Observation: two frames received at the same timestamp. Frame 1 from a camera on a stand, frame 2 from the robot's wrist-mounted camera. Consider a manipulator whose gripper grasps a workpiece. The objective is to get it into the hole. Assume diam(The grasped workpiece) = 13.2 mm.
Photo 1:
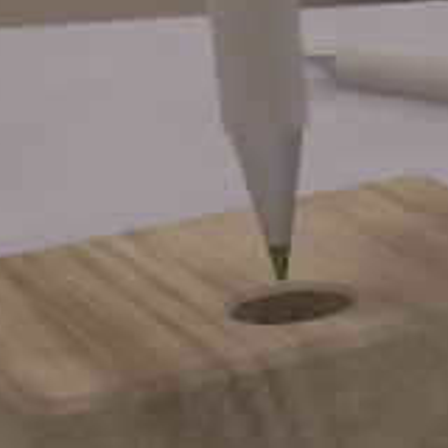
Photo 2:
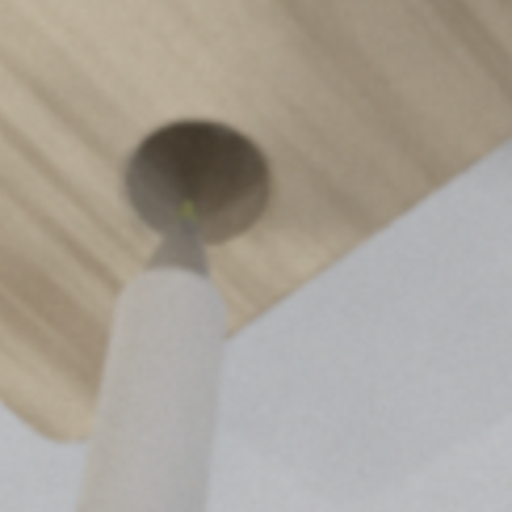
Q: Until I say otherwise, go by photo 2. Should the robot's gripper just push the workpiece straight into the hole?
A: Yes. It's lined up and straight, so push it straight in.
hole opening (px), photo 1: (290, 302)
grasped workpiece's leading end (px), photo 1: (282, 279)
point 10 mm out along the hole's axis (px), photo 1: (284, 239)
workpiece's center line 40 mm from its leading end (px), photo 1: (255, 22)
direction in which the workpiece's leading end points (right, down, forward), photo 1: [0.07, 0.96, 0.28]
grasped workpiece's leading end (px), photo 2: (188, 205)
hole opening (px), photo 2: (197, 189)
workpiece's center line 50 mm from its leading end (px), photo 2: (149, 457)
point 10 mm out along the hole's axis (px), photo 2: (191, 231)
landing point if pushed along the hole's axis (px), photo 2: (190, 190)
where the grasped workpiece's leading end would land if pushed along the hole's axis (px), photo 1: (284, 302)
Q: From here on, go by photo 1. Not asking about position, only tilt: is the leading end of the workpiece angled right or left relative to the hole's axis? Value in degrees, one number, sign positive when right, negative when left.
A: 0
